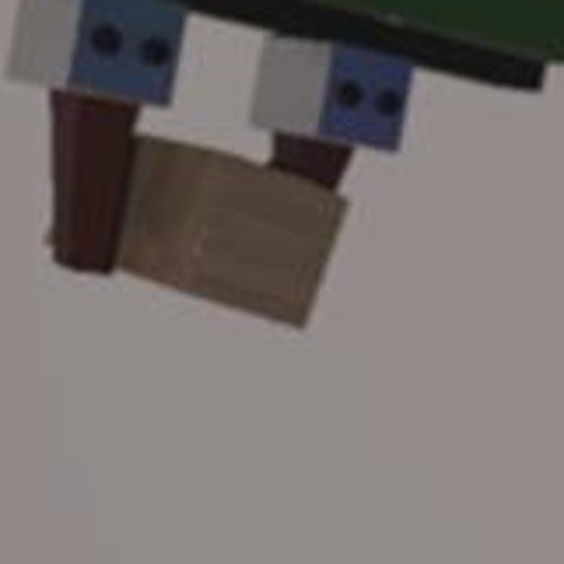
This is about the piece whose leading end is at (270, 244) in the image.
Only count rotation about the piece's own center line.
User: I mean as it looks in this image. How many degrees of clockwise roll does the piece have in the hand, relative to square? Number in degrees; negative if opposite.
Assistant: +10
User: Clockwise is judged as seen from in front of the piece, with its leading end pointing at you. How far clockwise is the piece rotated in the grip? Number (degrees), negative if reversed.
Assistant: +10
